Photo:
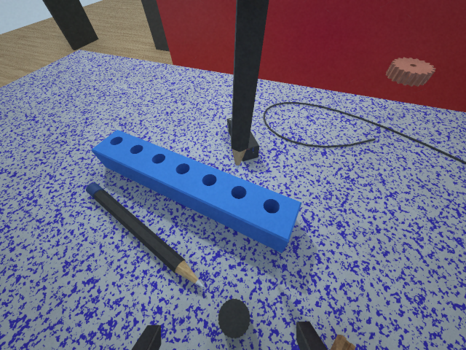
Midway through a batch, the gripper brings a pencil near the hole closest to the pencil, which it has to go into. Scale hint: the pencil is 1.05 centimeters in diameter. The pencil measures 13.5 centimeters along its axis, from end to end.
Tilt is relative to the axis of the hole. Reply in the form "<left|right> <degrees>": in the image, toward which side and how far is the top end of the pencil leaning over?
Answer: right 3.8
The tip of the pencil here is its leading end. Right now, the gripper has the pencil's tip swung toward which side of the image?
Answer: Left
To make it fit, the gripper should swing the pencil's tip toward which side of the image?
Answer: Right
